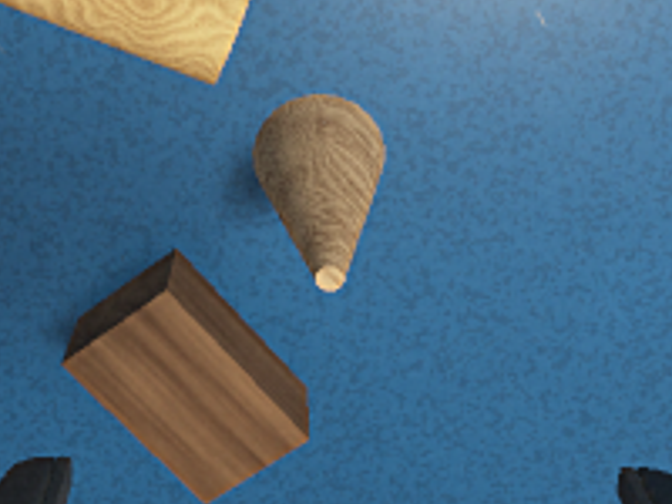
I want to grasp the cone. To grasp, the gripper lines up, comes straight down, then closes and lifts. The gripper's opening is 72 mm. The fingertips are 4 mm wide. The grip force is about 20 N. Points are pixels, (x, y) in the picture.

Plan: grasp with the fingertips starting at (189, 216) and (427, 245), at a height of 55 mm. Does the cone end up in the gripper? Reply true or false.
true
